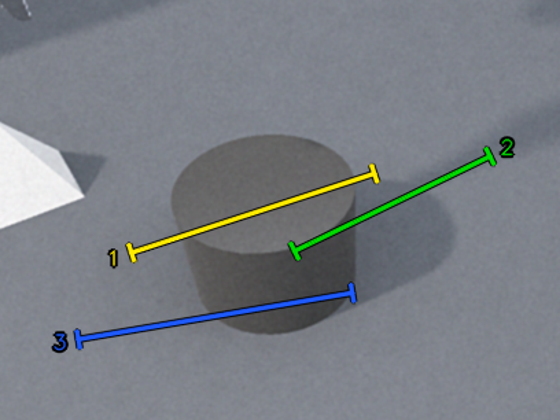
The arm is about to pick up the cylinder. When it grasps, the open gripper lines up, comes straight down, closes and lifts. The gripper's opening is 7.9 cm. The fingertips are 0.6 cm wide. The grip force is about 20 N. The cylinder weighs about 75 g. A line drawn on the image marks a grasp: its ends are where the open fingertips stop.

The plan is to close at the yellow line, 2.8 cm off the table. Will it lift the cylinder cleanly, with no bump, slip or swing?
Yes
